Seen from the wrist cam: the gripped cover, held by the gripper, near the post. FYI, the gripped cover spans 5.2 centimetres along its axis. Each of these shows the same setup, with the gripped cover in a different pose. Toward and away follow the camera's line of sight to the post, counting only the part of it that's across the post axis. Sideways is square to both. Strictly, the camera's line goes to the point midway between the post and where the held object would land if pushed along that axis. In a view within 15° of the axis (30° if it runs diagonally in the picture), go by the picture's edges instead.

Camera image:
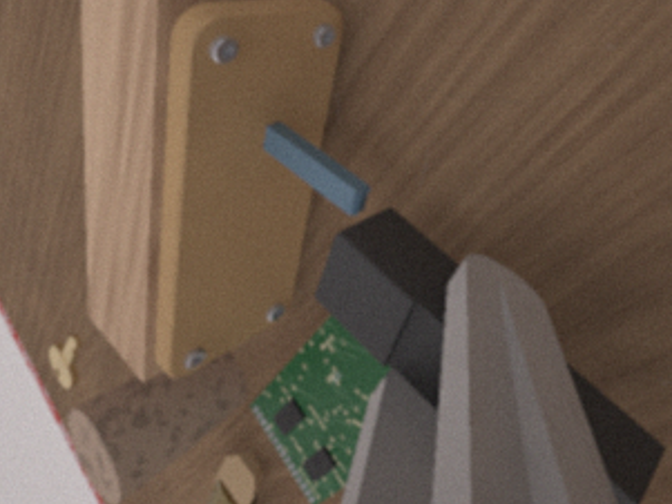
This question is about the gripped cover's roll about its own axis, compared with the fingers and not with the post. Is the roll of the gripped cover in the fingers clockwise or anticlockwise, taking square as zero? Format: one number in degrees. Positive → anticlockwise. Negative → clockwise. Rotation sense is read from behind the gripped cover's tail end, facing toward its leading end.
23
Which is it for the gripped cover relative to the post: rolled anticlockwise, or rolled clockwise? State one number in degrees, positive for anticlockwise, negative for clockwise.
-1
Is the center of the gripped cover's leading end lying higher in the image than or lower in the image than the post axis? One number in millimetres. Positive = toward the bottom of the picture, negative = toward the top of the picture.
7.1
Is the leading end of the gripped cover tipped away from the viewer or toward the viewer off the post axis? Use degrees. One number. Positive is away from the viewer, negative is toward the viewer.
-4
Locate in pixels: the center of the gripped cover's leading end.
(353, 250)
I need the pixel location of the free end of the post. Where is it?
(363, 202)

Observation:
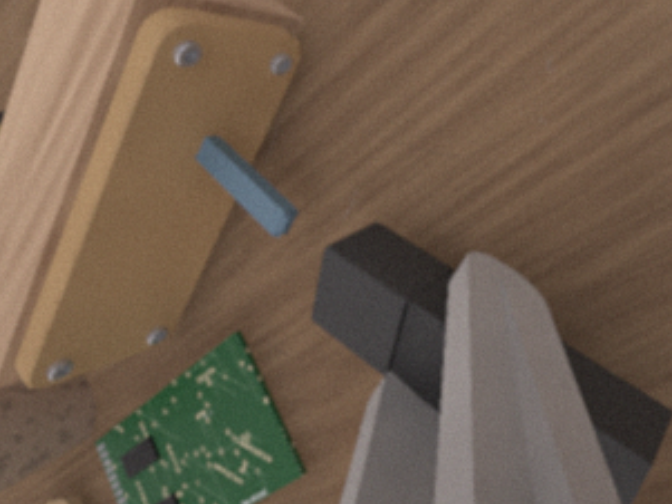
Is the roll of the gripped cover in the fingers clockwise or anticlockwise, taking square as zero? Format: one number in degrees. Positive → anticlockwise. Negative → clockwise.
20
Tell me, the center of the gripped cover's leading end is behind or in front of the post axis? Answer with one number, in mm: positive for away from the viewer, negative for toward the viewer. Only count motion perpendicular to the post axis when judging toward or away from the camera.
2.1
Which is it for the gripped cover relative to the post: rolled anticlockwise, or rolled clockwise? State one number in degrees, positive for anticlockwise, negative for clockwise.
12
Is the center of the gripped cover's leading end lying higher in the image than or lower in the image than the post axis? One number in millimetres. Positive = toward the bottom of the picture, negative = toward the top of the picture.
-1.3
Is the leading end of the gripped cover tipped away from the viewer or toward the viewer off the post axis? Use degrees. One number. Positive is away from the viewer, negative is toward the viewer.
6
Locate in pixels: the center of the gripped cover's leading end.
(344, 269)
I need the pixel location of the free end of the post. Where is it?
(288, 225)

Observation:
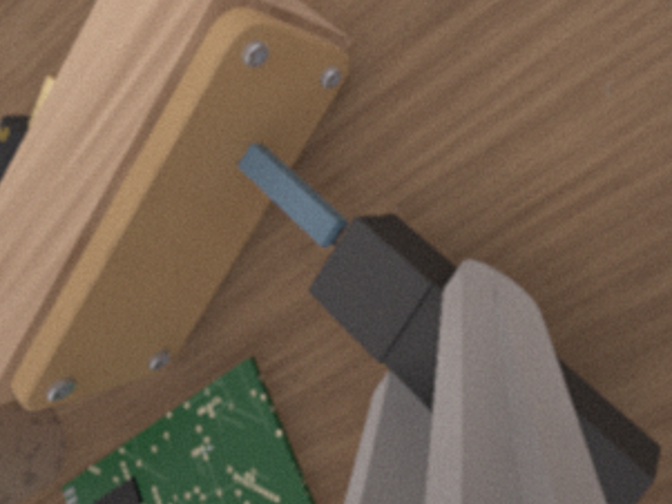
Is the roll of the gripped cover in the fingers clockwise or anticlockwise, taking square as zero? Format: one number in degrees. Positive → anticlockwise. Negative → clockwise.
0
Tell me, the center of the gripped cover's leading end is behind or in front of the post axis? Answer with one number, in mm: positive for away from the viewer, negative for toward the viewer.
0.0
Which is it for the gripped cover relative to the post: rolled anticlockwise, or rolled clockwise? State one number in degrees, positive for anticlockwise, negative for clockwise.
0
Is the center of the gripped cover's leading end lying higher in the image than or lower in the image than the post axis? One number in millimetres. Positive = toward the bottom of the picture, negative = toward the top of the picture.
0.0
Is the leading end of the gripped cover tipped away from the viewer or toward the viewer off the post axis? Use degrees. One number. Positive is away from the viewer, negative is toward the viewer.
0
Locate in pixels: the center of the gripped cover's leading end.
(353, 250)
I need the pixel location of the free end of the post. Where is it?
(337, 236)

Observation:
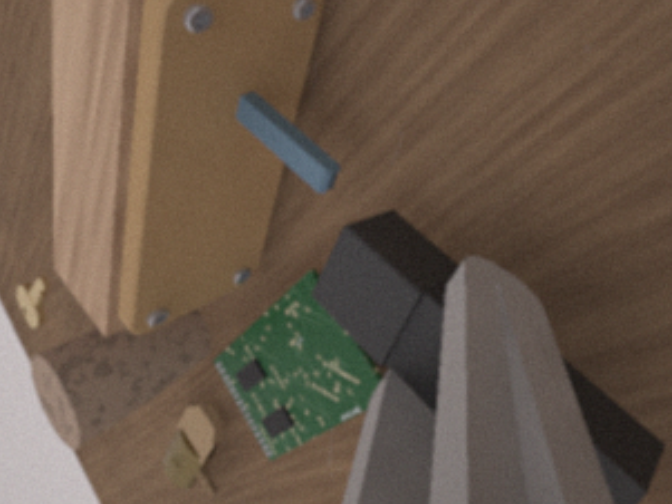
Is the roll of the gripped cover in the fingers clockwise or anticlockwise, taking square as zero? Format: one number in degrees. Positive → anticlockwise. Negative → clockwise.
13
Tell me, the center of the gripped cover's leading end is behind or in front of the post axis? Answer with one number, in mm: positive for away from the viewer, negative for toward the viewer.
4.3
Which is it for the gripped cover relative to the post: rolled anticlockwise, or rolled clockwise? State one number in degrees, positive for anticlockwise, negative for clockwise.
-11
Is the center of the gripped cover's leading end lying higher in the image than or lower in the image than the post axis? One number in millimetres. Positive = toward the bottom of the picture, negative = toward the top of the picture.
6.0
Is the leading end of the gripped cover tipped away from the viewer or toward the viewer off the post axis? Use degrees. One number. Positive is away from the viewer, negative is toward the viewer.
0
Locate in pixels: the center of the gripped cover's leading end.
(353, 251)
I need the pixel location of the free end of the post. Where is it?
(332, 181)

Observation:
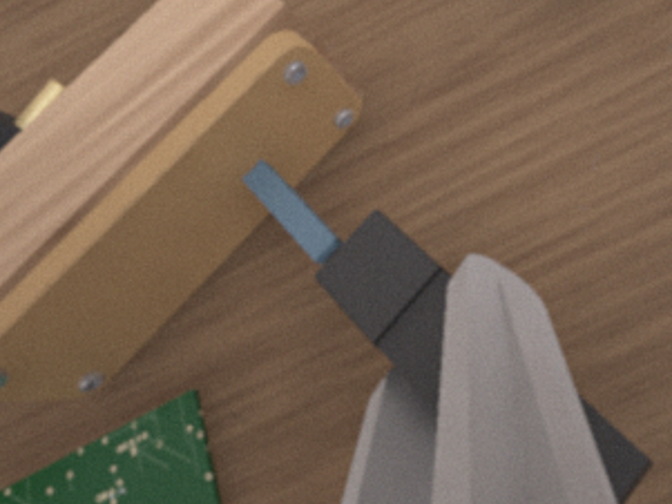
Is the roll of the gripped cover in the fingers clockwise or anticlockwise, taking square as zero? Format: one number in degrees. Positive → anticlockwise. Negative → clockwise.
-21
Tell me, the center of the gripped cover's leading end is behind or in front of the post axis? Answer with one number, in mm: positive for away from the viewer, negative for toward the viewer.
0.0
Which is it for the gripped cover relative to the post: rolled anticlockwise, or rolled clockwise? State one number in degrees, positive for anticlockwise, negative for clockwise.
-3
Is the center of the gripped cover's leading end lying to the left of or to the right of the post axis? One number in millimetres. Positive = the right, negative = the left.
3.7
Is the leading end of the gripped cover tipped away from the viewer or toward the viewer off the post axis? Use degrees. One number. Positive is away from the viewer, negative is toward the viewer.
9
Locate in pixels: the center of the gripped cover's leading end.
(361, 254)
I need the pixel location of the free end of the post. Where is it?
(332, 254)

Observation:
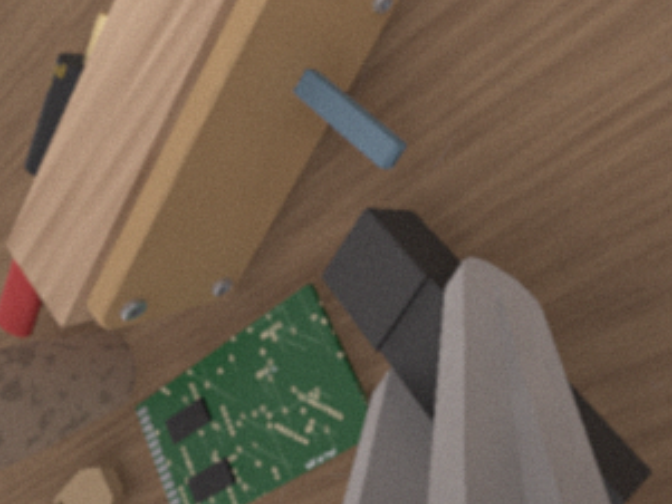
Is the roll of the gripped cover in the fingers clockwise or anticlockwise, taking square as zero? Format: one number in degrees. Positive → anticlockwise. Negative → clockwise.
4
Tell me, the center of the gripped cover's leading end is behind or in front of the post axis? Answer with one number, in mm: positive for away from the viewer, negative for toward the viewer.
6.9
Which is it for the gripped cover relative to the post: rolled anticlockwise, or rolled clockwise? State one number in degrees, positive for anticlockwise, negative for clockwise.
-1
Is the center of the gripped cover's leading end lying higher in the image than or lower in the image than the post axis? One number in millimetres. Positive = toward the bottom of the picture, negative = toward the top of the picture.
13.5
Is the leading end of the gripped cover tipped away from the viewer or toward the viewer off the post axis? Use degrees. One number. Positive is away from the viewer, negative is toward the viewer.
10
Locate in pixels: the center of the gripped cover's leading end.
(368, 242)
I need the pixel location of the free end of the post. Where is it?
(396, 158)

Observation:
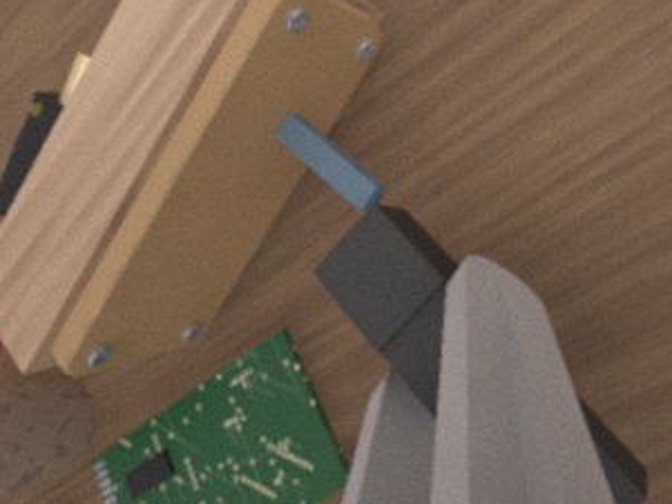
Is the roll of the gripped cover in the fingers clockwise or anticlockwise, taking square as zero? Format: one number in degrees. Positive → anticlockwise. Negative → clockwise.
-8
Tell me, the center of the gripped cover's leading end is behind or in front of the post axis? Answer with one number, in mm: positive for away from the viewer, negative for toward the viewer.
-0.6
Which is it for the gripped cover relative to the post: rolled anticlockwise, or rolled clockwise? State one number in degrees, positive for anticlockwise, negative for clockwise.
-8
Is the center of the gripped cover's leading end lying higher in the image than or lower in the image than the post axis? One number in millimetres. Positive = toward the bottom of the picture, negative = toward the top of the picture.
6.1
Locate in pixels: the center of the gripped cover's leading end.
(361, 239)
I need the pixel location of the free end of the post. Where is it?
(376, 202)

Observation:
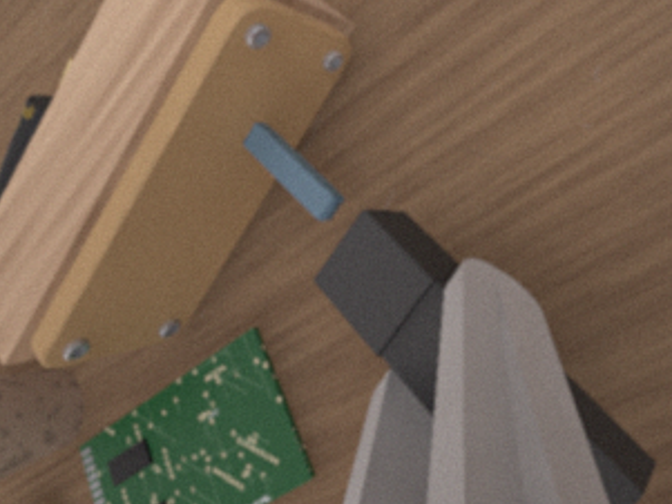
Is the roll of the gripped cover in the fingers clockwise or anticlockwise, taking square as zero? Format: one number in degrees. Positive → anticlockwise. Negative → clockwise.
0
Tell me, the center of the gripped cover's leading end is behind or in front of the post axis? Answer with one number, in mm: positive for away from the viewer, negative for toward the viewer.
-1.6
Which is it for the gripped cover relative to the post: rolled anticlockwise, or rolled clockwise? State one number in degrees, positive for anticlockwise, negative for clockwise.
-1
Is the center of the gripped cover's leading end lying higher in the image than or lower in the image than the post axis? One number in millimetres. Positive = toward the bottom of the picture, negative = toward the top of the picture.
0.8
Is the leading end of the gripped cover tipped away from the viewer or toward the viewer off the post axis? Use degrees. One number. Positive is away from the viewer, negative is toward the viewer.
1
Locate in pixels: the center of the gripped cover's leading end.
(360, 243)
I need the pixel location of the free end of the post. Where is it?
(334, 211)
